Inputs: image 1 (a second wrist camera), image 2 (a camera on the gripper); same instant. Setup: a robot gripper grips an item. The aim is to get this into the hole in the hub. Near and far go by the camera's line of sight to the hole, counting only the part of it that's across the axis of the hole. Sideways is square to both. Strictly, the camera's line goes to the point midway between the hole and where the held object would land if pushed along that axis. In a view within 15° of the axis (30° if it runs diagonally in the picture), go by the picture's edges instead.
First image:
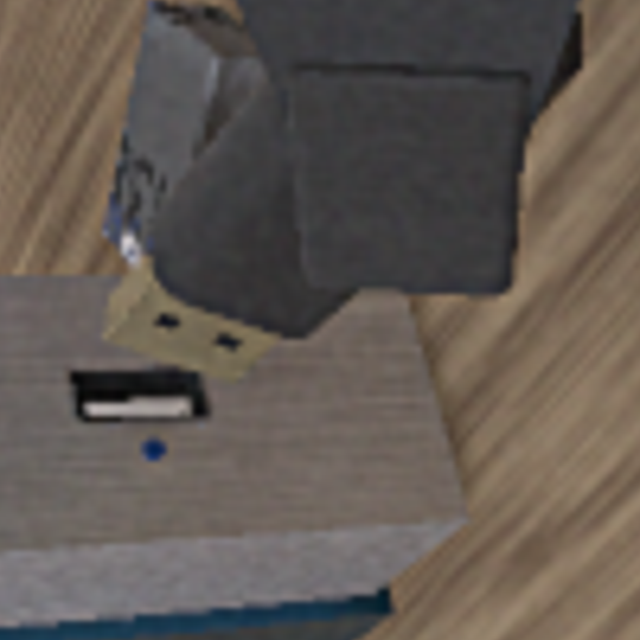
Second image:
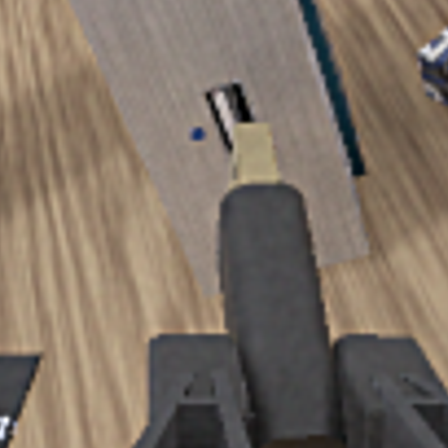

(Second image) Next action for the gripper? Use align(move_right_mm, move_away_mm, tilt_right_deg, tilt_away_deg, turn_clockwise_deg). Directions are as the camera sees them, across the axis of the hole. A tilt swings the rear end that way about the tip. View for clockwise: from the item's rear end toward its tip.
align(-1.0, 0.4, 0, -3, -20)
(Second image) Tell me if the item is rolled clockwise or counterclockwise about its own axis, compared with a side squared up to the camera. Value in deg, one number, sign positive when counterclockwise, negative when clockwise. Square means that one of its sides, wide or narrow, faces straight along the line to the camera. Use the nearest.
-10
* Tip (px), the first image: (171, 340)
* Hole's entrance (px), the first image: (140, 394)
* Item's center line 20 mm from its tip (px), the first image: (284, 218)
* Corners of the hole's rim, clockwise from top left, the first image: (69, 371), (198, 368), (210, 417), (79, 422)
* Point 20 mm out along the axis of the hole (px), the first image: (235, 282)
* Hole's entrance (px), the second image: (235, 123)
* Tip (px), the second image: (248, 158)
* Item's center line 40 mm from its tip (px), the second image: (287, 413)
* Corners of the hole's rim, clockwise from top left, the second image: (204, 92), (239, 82), (265, 152), (231, 161)
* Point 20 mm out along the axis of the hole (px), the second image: (250, 226)
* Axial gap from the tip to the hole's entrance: 8.1 mm
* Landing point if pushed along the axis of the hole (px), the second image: (242, 119)
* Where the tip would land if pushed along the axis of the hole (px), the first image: (135, 383)
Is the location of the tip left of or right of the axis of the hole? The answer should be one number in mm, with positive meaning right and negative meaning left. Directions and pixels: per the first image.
-0.9
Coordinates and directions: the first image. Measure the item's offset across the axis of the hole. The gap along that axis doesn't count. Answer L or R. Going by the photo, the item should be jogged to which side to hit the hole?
R
